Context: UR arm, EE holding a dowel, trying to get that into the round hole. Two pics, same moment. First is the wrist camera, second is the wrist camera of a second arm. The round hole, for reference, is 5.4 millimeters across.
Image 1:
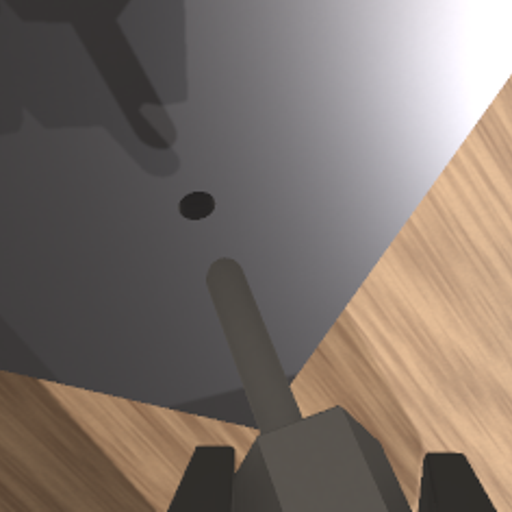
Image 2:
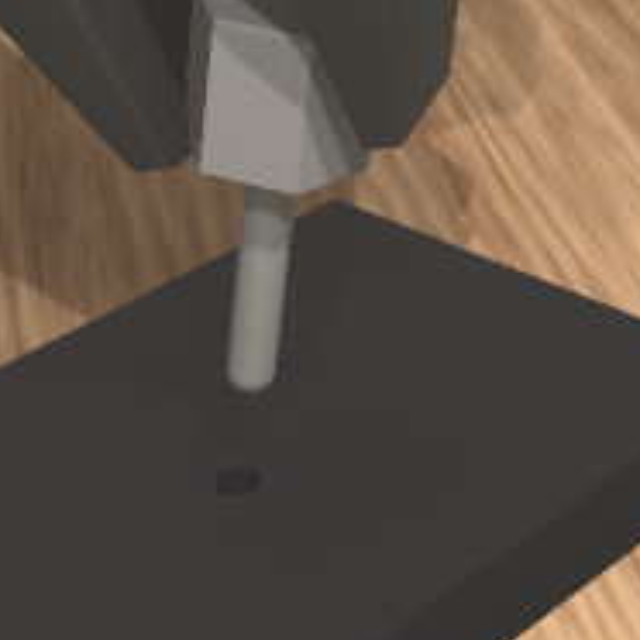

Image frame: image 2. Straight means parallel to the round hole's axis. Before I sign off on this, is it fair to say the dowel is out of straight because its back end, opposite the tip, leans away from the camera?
No

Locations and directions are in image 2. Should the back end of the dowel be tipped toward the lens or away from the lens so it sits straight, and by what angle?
Away from the lens, 4°

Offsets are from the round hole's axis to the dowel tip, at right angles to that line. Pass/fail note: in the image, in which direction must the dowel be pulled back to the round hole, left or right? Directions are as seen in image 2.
Left

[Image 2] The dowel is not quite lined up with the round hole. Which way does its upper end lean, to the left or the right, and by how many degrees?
To the right, 11°

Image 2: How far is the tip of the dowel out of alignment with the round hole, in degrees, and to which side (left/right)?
11 degrees, left

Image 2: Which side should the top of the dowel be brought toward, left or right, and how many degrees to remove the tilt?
Left, 11°
